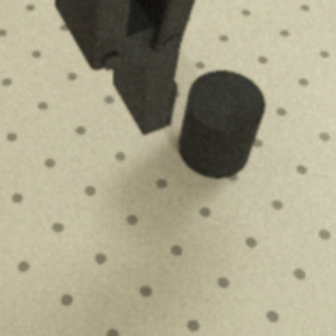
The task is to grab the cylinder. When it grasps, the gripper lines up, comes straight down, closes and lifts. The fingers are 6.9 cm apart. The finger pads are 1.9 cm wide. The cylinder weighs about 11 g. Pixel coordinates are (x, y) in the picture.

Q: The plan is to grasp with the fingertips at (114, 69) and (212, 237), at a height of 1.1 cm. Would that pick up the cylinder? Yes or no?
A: No
